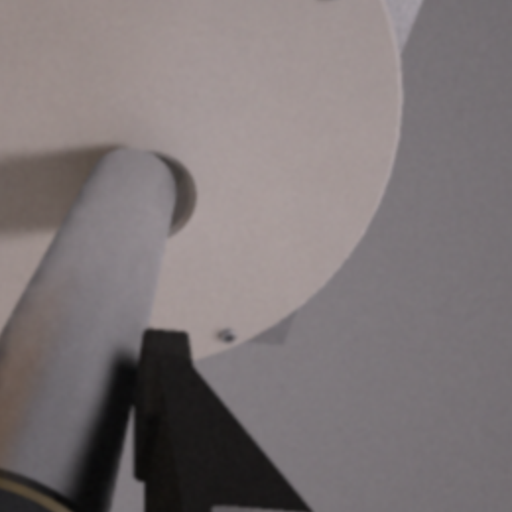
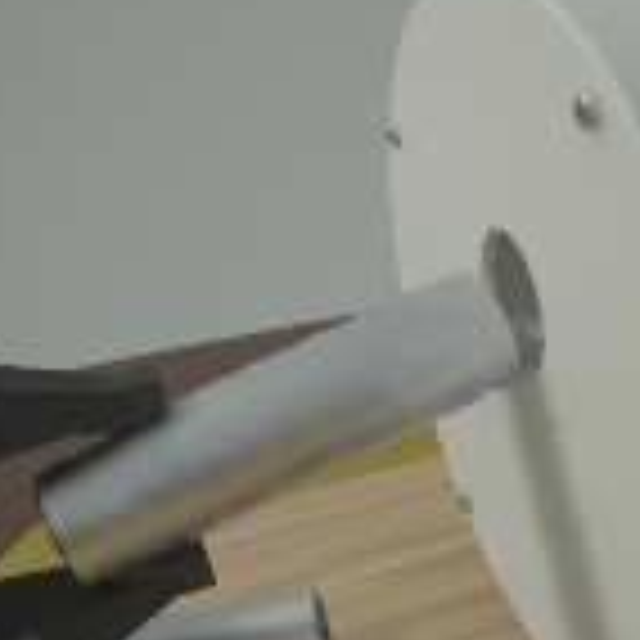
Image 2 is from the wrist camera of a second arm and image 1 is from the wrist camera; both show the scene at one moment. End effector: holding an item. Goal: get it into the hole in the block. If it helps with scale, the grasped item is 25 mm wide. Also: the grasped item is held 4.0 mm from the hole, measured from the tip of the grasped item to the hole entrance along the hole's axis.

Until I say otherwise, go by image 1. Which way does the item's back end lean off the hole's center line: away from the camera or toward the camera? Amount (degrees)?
1 deg away

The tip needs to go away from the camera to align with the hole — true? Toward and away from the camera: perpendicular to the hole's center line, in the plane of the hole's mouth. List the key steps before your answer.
Image 1: tip at (131, 190), hole at (143, 200)
Image 2: tip at (487, 326), hole at (511, 304)
Let g be the gap along the axis, d the offset away from image 1's camera, and s the offset to the right in image 1
s ≈ -3.5 mm
In image 1 it looks -2.9 mm out along the axis: 0.46 g + 0.89 d + 0.02 s = -2.9
In image 2 it looks 5.6 mm out along the axis: 0.94 g - 0.33 d - 0.02 s = 5.6
Solving: g = 4.0 mm, d = -5.3 mm
=> Yes

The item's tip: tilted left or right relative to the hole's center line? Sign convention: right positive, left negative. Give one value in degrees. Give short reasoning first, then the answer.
Tip at (131, 190)
50 mm back along its center line: (87, 306)
If it were straight, that would be at (131, 306)
The difference has a component of 44.2 px left
At about 5.11 px/mm, that's 44.2 / 5.11 = 8.6 mm
Its back end leans asin(8.6 / 50) = 10° that way, so its tip points right
=> 10

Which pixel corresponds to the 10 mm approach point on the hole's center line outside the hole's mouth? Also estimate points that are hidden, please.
(144, 216)

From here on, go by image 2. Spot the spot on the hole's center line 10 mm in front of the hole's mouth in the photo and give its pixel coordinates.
(463, 316)

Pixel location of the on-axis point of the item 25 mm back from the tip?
(375, 378)

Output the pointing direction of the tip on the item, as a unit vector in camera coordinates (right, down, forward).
[0.85, -0.43, 0.30]

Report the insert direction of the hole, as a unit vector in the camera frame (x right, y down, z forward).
[0.90, -0.27, 0.33]

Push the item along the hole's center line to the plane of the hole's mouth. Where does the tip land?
(506, 321)

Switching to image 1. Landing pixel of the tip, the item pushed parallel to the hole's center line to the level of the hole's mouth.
(131, 184)
